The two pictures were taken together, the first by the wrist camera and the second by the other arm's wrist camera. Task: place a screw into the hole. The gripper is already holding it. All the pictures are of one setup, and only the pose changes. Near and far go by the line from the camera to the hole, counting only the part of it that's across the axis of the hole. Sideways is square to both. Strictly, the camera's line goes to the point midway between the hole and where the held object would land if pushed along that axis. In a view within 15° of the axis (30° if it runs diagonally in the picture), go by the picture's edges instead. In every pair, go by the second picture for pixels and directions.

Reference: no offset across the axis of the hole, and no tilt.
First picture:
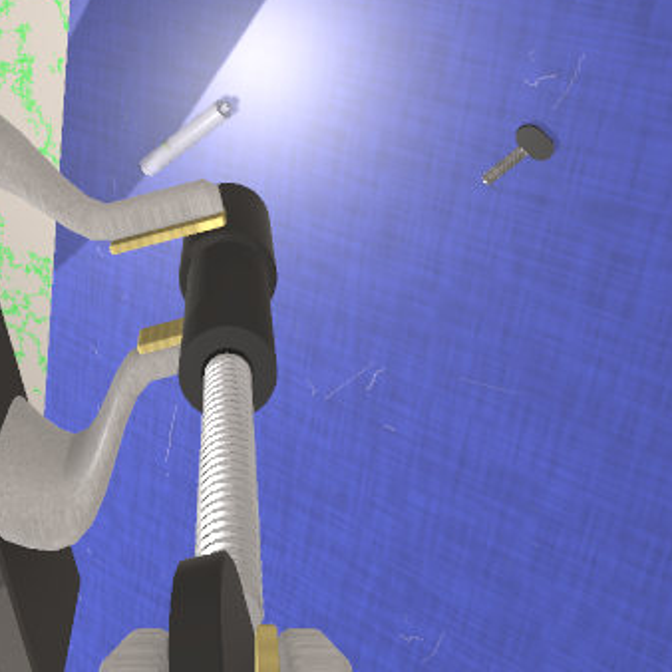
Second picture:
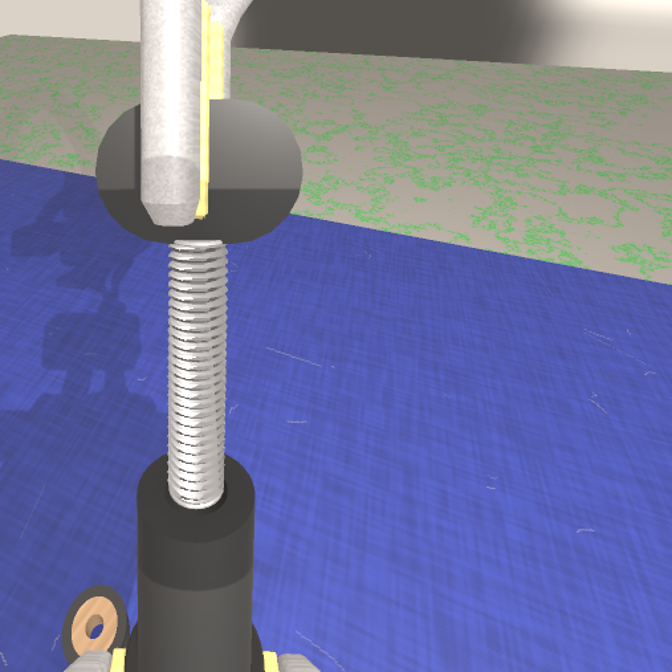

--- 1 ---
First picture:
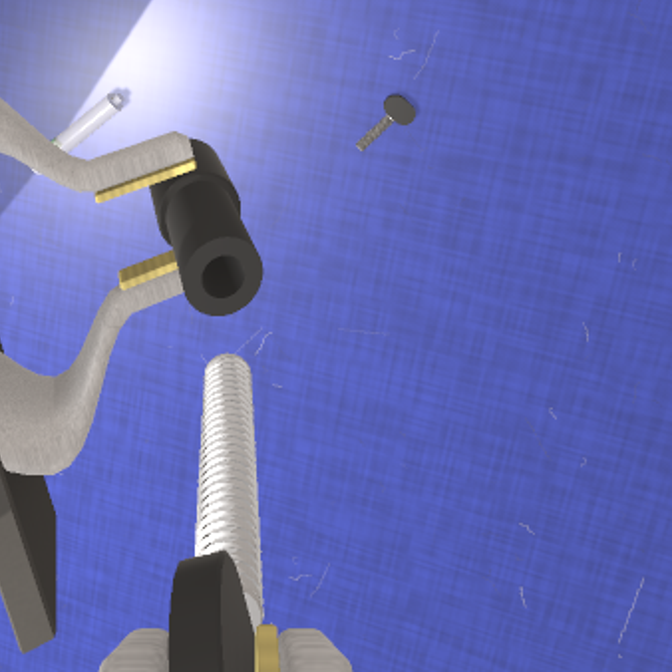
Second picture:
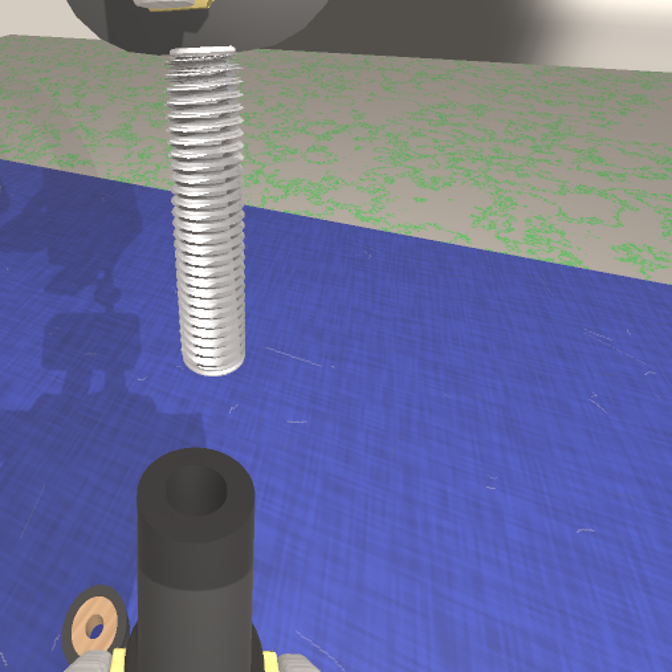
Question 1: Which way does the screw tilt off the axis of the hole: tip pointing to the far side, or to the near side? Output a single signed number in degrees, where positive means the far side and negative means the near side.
12

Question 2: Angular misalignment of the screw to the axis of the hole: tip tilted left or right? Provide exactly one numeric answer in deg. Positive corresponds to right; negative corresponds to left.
3

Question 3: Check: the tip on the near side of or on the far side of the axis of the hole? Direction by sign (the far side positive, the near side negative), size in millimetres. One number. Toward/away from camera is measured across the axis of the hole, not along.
-3

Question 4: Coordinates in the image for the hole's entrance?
(195, 488)

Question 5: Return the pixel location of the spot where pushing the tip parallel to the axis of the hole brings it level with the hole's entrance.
(211, 518)

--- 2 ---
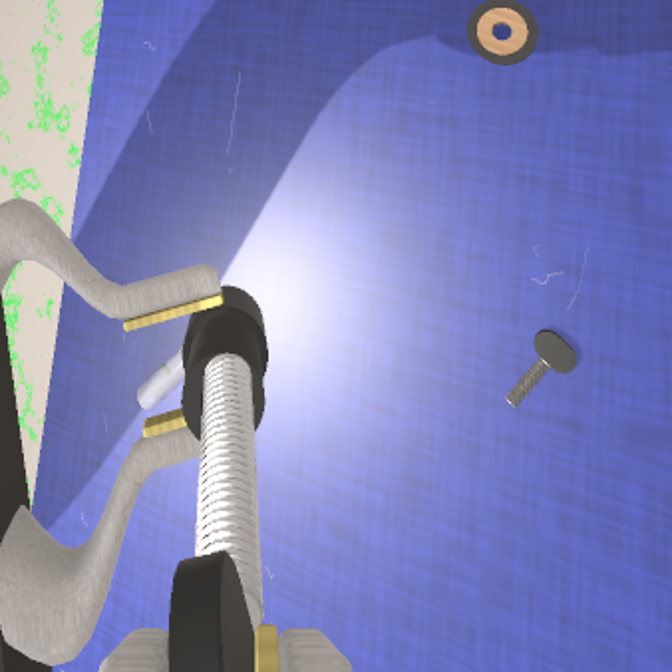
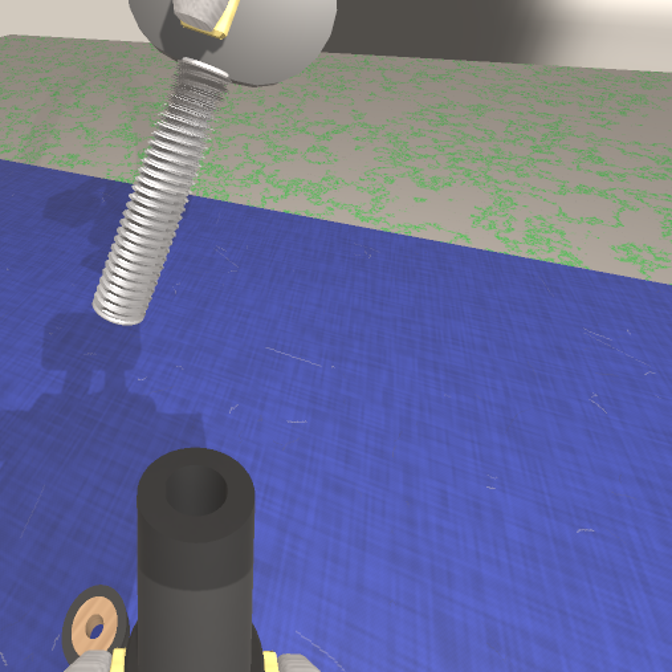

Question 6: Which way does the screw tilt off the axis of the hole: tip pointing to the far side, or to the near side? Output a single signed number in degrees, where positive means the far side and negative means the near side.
7

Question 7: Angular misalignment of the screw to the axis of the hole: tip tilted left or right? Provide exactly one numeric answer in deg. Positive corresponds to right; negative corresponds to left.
-19

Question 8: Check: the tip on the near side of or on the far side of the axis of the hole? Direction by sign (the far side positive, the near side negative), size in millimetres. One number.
4

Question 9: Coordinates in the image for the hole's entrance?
(195, 488)

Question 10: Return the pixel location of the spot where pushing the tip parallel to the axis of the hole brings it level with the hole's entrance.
(119, 465)

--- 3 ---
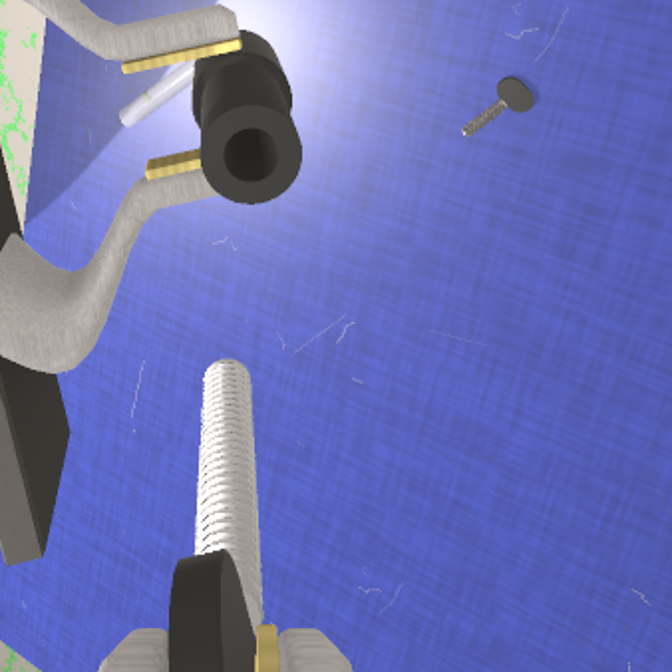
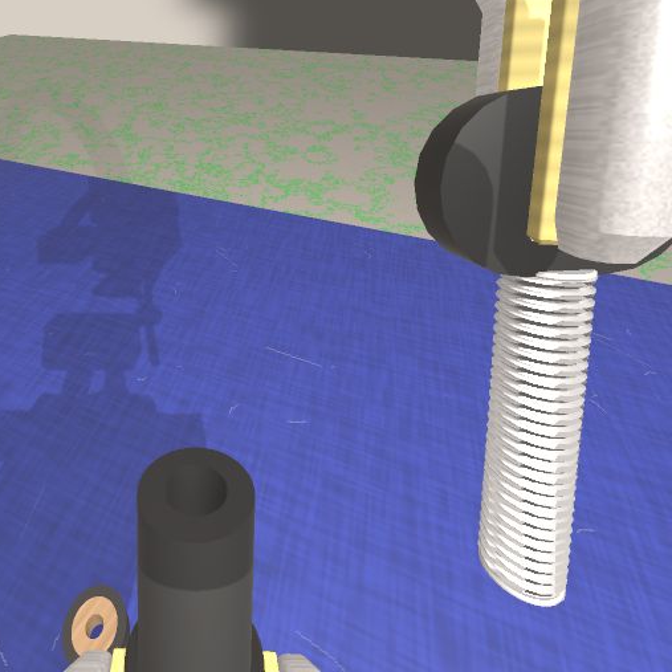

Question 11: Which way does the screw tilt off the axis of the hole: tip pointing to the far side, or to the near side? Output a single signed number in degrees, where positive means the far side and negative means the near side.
2

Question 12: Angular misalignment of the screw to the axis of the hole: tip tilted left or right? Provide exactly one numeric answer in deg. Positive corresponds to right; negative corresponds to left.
2

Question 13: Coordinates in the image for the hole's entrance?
(195, 488)

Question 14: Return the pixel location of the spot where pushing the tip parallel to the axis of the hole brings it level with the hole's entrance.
(518, 573)

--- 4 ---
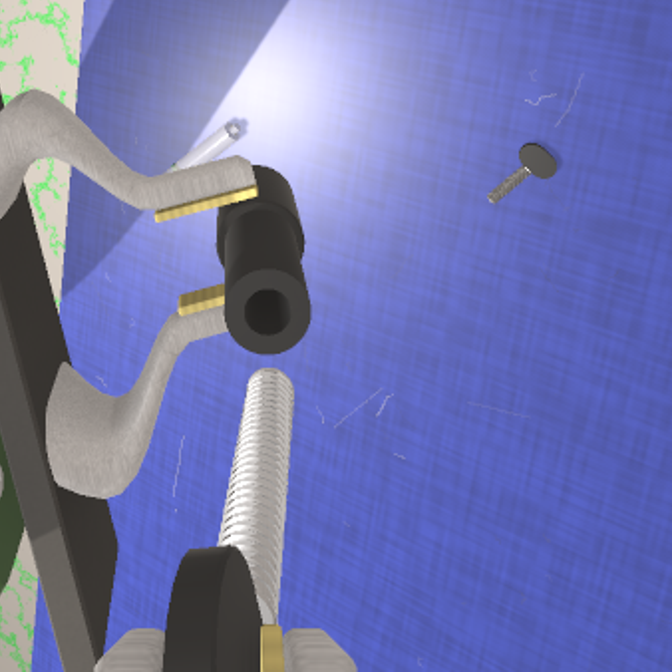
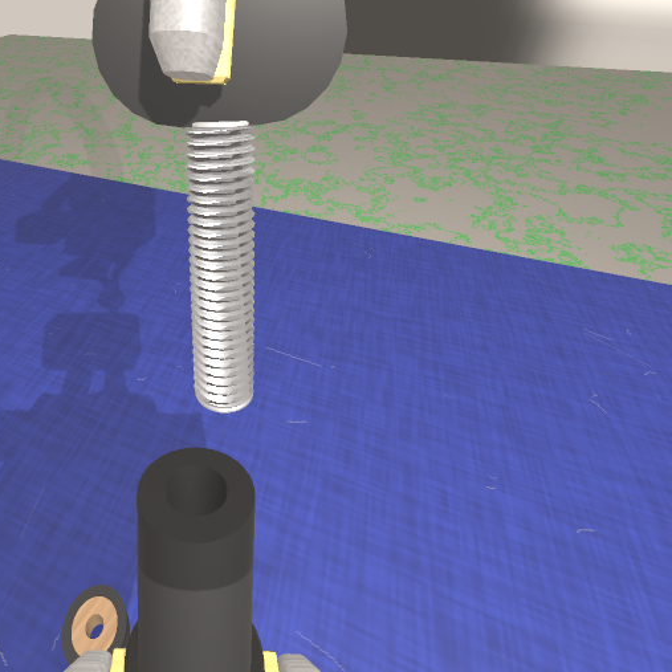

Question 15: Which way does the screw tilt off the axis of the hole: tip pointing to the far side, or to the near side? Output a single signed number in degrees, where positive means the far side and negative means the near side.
9

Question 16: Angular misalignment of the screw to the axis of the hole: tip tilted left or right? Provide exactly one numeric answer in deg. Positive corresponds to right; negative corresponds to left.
2

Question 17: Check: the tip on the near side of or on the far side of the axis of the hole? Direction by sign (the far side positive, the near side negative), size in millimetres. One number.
-1

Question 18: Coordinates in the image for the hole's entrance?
(195, 488)

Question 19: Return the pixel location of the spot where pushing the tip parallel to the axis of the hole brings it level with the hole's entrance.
(222, 497)

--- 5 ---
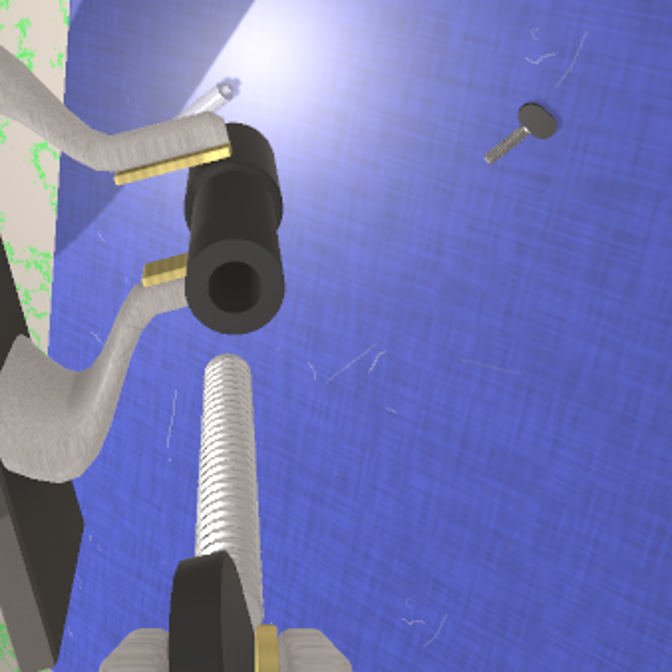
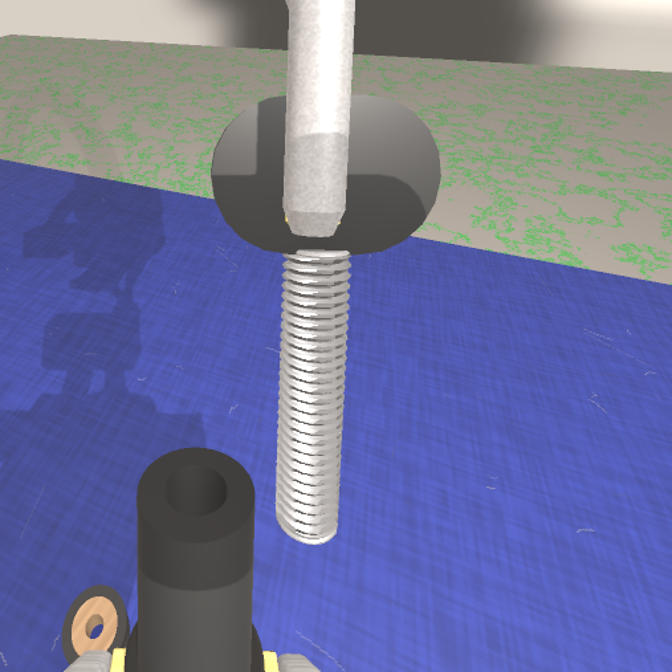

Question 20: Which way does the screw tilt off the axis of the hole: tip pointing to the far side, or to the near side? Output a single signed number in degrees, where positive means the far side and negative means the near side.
0

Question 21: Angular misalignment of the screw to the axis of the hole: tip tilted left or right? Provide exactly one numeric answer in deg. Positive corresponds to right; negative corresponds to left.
0

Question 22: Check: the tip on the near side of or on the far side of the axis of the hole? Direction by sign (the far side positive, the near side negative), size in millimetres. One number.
-2

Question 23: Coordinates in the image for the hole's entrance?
(195, 488)

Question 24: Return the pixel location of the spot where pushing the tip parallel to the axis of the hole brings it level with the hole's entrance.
(305, 519)
